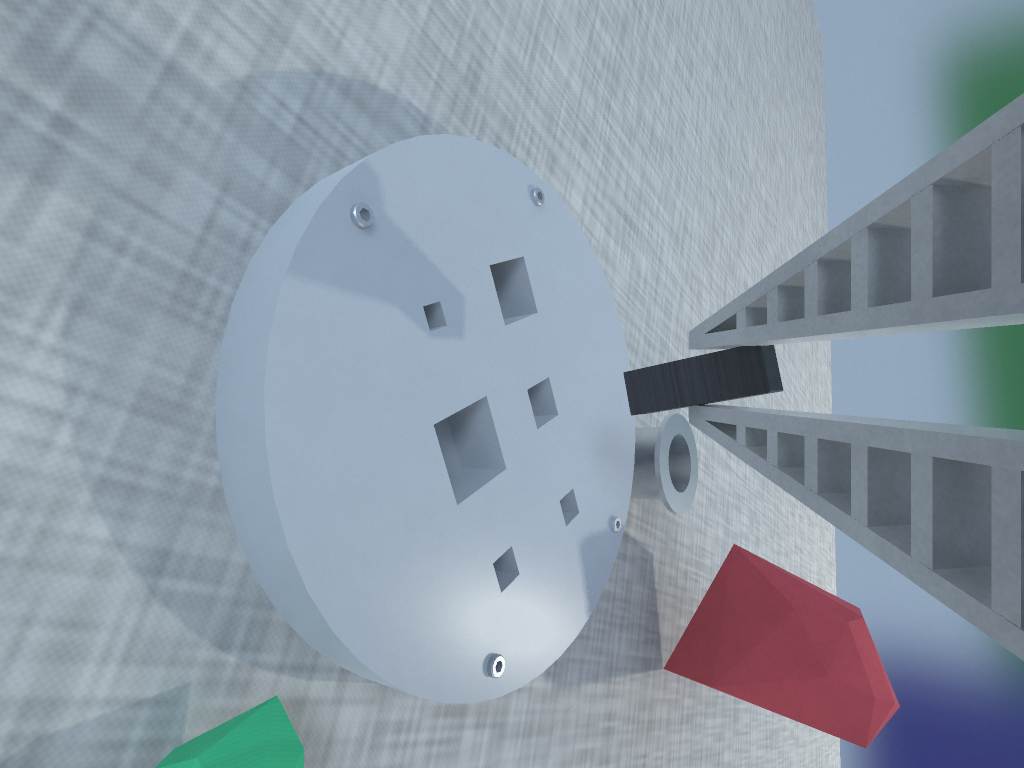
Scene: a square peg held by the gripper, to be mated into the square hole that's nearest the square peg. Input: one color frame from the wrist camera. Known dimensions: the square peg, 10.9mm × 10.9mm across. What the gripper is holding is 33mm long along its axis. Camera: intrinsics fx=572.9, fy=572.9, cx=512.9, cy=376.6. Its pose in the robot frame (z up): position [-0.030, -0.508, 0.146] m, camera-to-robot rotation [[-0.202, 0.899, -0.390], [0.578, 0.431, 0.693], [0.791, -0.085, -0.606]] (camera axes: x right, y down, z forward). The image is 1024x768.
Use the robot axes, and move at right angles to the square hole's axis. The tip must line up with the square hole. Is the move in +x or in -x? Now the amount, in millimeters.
1 mm +x

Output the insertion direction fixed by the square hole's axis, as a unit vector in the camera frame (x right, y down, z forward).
[-0.79, 0.09, 0.61]

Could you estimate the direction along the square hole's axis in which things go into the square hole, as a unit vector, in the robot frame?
[0.00, 0.00, -1.00]

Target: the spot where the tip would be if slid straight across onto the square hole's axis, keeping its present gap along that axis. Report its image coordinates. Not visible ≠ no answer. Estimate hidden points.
(637, 396)

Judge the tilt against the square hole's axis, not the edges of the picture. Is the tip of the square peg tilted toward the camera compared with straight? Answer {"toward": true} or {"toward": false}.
{"toward": false}

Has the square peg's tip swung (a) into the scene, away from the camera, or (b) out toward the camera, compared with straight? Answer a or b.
a

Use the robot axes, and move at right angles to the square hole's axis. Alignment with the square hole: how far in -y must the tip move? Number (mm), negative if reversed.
0

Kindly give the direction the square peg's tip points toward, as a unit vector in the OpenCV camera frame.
[-0.76, 0.19, 0.62]

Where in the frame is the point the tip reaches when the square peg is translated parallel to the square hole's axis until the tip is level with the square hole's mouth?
(542, 400)

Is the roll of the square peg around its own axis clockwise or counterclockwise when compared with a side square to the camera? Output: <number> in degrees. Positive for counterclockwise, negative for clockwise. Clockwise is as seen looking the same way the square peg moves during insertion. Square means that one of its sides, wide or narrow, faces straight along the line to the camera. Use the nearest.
-4

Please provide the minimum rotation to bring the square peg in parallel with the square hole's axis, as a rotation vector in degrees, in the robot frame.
[-4, 5, 0]

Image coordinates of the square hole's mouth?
(543, 402)

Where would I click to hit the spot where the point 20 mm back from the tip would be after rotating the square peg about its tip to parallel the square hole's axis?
(715, 387)

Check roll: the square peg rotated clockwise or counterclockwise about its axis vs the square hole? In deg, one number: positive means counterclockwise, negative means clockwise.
-17

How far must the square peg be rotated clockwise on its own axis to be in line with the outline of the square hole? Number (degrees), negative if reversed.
-17

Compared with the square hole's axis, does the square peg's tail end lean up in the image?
yes

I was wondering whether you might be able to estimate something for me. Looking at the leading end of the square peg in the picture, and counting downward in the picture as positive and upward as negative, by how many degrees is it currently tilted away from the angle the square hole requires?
+6°

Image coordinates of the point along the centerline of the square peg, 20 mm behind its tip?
(712, 378)
